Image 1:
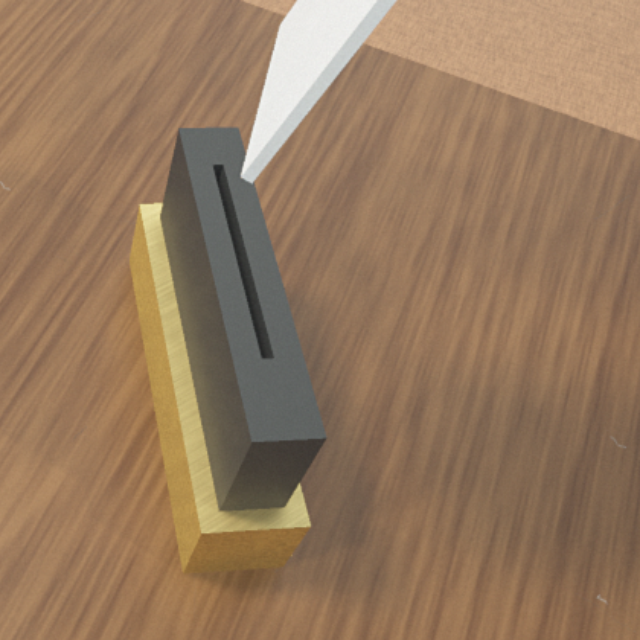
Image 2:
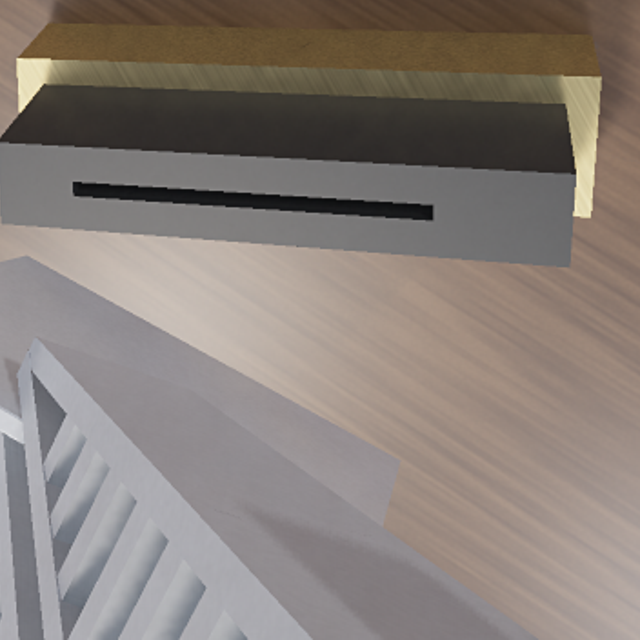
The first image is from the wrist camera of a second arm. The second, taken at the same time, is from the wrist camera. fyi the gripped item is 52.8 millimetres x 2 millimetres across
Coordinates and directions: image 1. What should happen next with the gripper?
Swing the gripped item's tail end 18 deg left and 10 deg toward the camera, pivoting on its leading end. Turn it 23 deg counterclockwise, as seen from its tail end. Shift the gripped item 4 mm right and 2 mm away from the camera. Then push it straight in.
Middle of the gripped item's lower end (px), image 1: [267, 96]
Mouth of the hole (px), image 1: [241, 254]
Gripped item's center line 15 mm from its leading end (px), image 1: [319, 25]
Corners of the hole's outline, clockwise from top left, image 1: [212, 164], [223, 164], [274, 358], [261, 358]
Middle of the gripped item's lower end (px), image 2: [200, 359]
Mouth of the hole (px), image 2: [244, 200]
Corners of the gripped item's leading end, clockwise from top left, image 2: [29, 256], [398, 459], [391, 473], [22, 269]
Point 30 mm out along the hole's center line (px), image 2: [214, 285]
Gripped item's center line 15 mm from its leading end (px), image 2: [179, 375]
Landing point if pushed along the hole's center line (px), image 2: [244, 229]
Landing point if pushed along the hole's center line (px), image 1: [218, 255]
